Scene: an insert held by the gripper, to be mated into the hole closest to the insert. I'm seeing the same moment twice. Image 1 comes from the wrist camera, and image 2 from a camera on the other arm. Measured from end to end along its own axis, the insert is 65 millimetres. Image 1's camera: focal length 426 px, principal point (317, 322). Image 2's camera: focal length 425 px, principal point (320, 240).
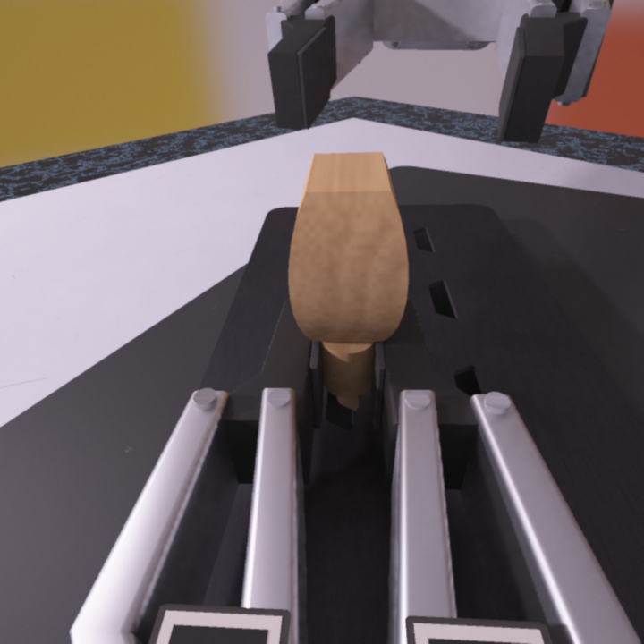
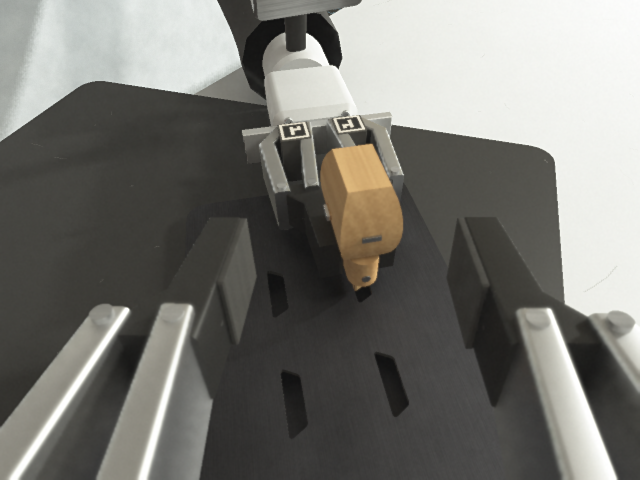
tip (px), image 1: (347, 384)
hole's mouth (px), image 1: (339, 394)
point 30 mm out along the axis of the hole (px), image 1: (338, 316)
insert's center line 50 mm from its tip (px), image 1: (347, 233)
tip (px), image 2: (354, 273)
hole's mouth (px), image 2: (359, 278)
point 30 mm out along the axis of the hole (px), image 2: (361, 236)
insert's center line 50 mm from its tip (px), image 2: (359, 196)
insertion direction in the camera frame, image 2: [0.03, 0.68, 0.73]
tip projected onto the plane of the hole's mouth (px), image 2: (354, 278)
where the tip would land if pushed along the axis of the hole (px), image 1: (347, 394)

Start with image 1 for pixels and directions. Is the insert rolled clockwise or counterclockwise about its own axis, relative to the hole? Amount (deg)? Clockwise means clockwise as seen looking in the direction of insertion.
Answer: 0.0°

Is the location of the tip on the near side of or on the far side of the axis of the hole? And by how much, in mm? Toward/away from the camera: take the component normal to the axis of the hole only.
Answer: near side, 0.1 mm

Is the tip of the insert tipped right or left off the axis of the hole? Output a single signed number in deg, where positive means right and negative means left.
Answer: +0.2

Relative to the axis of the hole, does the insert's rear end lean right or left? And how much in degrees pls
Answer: left, 0.2°
